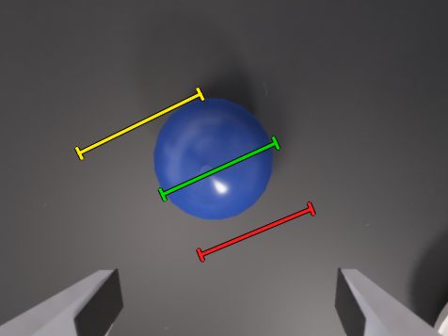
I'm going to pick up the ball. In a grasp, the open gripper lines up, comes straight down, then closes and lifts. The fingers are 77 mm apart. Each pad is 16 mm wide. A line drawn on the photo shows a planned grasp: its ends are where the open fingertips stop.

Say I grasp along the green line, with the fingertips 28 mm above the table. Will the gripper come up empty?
No
